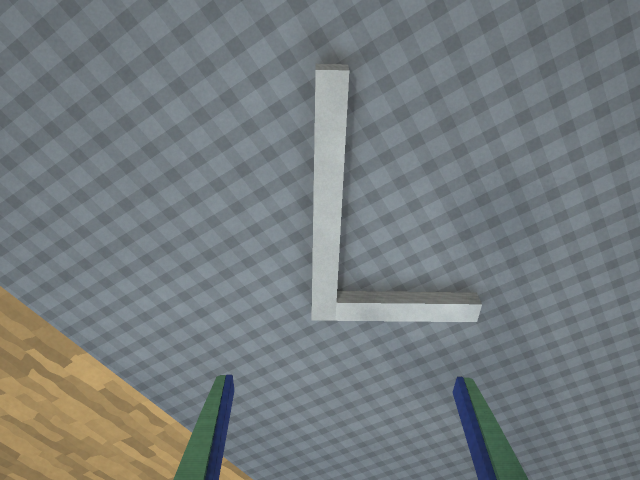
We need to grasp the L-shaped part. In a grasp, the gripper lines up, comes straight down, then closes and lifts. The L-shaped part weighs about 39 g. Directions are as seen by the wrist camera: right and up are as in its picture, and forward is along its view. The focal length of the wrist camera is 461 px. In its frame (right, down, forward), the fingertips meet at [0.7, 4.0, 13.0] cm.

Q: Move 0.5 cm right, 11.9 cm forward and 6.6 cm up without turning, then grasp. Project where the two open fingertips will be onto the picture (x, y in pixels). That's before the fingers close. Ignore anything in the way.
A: [284, 190] and [399, 192]

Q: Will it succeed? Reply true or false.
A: true

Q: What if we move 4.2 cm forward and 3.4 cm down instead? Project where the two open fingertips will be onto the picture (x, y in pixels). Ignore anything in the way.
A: [254, 440] and [421, 441]

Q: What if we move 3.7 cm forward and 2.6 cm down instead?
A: [253, 420] and [424, 422]

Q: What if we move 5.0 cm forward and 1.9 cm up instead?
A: [257, 294] and [416, 296]

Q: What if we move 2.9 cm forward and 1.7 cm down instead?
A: [249, 406] and [429, 408]
